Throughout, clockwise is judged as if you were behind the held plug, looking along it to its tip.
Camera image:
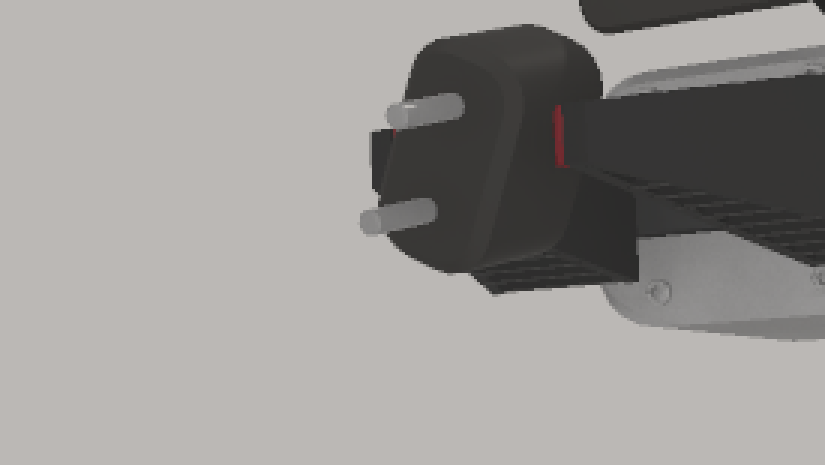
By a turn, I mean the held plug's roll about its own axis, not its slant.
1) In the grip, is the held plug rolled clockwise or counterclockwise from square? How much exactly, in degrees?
29° counterclockwise
